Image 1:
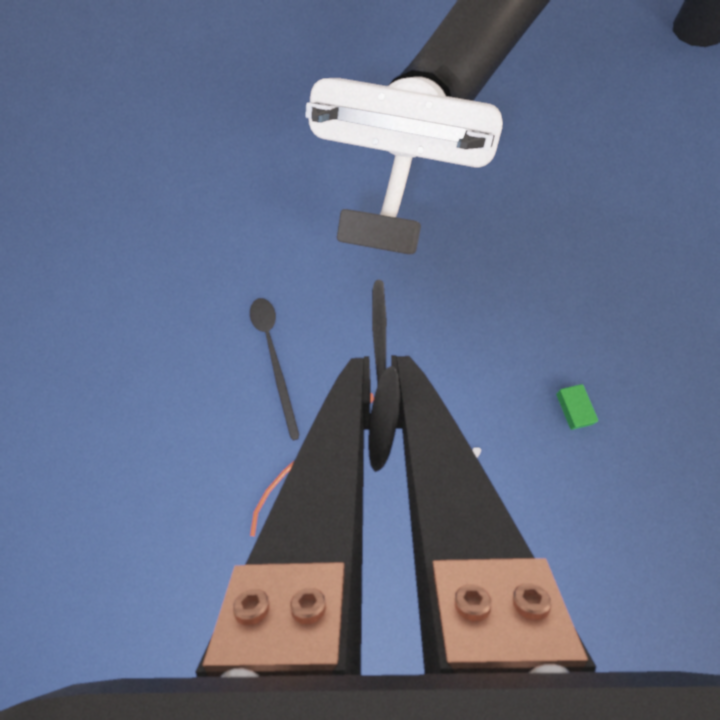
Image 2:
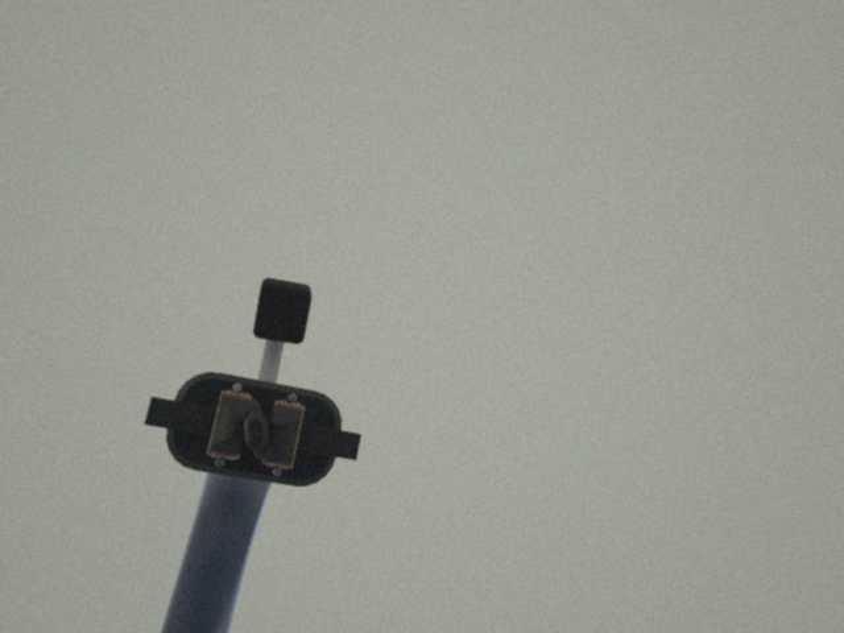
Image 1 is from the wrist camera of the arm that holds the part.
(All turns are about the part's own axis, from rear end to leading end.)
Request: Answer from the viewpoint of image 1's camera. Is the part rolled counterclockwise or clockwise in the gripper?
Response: clockwise

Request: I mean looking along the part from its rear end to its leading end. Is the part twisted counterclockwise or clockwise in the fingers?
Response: clockwise

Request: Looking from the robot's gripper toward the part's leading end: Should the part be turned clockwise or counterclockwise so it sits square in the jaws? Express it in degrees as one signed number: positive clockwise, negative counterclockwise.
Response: -17

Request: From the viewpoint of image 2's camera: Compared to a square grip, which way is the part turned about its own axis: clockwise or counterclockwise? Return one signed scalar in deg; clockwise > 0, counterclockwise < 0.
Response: -17
